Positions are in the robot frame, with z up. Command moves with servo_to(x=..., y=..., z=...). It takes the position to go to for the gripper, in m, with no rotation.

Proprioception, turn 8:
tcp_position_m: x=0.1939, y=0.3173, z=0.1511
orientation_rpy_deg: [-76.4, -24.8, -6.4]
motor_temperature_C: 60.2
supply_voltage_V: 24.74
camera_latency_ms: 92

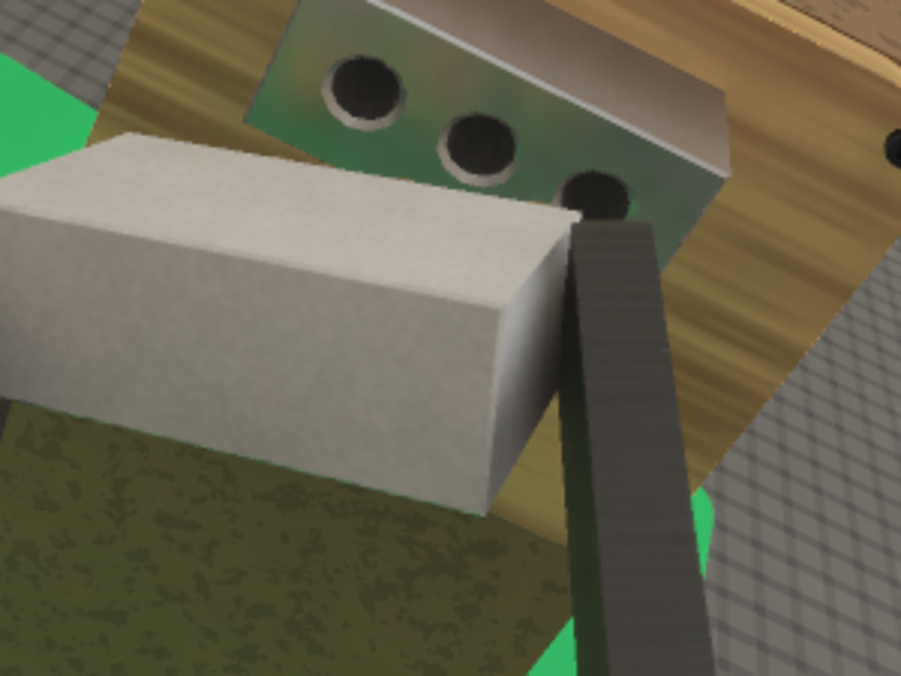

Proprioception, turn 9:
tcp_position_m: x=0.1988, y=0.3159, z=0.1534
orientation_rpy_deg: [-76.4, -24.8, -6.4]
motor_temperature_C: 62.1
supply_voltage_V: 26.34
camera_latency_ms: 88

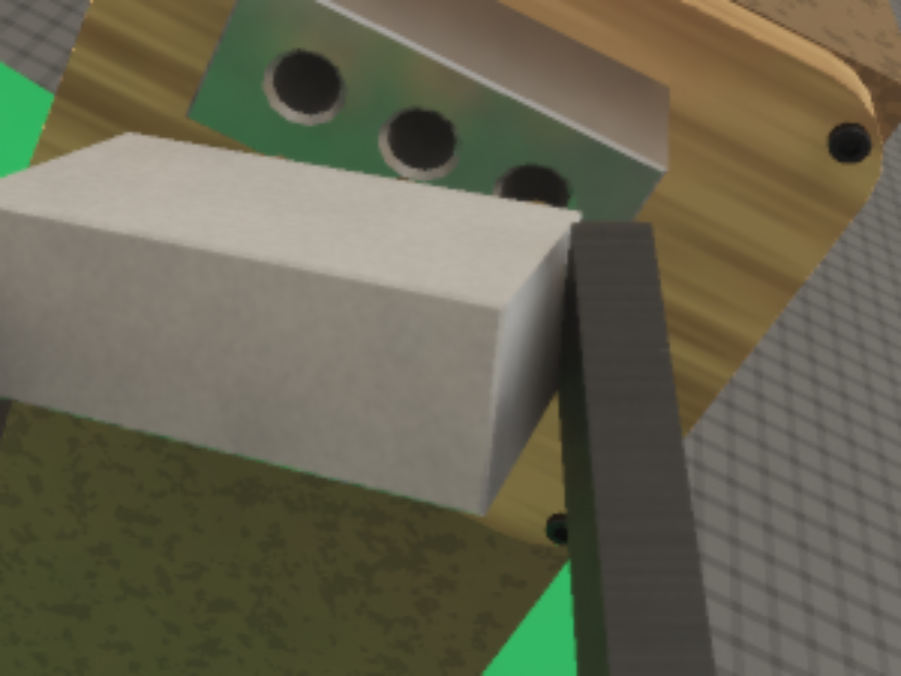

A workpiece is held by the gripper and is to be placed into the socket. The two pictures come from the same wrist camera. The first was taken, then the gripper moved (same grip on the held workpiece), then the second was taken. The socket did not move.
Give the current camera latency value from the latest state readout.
88 ms
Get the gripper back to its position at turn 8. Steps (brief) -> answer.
Now at x=0.1988, y=0.3159, z=0.1534
Move by x=-0.0049, y=0.0014, z=-0.0023
x: 0.1988 - 0.0049 = 0.1939
y: 0.3159 + 0.0014 = 0.3173
z: 0.1534 - 0.0023 = 0.1511
=> servo_to(x=0.1939, y=0.3173, z=0.1511)
